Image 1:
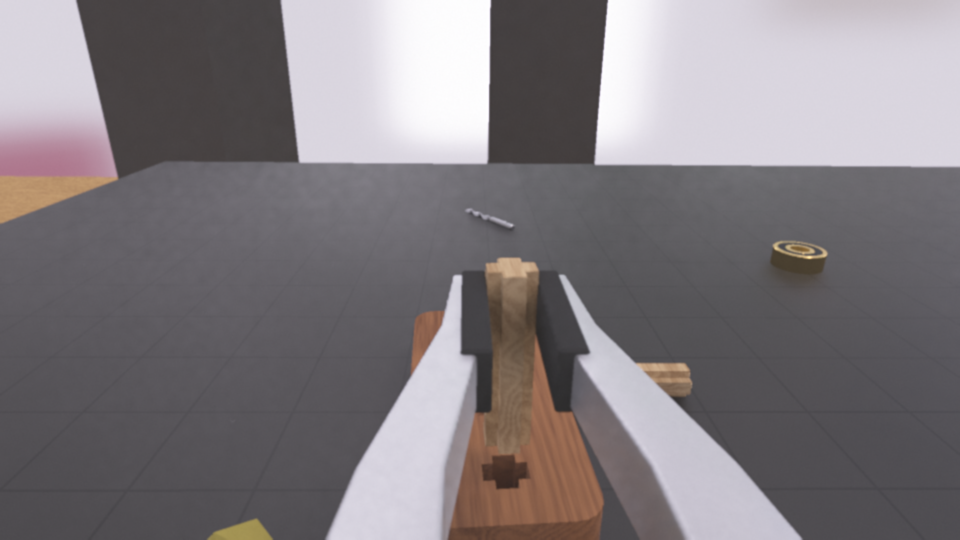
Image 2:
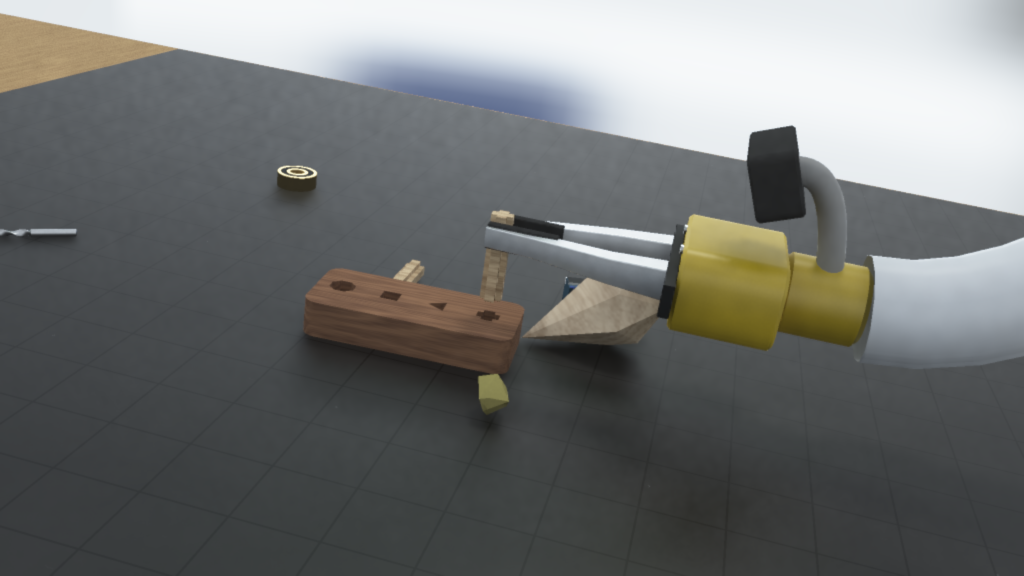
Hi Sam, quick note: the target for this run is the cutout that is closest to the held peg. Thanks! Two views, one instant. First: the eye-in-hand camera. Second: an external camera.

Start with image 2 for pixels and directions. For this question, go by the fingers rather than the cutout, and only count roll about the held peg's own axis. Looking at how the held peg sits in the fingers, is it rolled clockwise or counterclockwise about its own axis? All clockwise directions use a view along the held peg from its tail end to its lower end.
Counterclockwise
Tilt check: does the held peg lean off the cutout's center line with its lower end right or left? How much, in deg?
0°
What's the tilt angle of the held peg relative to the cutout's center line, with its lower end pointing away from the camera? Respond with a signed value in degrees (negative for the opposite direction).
0
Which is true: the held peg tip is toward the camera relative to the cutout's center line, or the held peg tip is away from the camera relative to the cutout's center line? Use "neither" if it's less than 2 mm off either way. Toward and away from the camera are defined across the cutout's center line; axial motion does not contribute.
neither
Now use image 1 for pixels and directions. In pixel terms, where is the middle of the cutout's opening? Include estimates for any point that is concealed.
[505, 471]
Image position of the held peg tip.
[506, 439]
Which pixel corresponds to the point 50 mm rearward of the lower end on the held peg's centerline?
[511, 268]
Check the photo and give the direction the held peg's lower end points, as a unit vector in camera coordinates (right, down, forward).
[-0.01, 0.93, 0.37]
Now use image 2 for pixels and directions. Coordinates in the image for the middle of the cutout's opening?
[488, 315]
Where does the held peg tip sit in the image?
[490, 298]
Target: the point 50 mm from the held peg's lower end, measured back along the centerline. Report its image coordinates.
[502, 214]
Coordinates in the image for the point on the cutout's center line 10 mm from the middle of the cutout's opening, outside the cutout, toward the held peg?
[490, 299]
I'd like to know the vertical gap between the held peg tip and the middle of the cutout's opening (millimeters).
11 mm
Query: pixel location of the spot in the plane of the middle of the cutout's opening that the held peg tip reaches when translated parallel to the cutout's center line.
[488, 315]
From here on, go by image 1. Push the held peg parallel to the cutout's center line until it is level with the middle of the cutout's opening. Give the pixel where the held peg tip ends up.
[505, 471]
